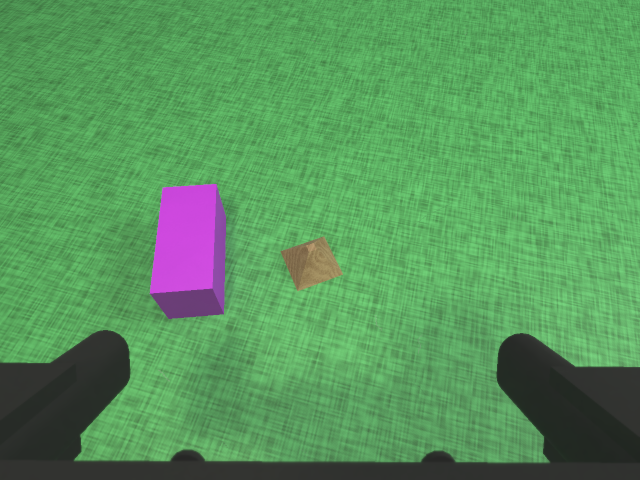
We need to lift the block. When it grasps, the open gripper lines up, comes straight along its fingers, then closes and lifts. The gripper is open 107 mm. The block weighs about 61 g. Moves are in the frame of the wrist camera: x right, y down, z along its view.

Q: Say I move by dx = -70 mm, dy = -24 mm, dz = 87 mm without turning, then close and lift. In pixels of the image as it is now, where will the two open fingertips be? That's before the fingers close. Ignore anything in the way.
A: [65, 262] and [282, 264]

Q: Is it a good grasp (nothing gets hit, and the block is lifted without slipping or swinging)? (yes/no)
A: no
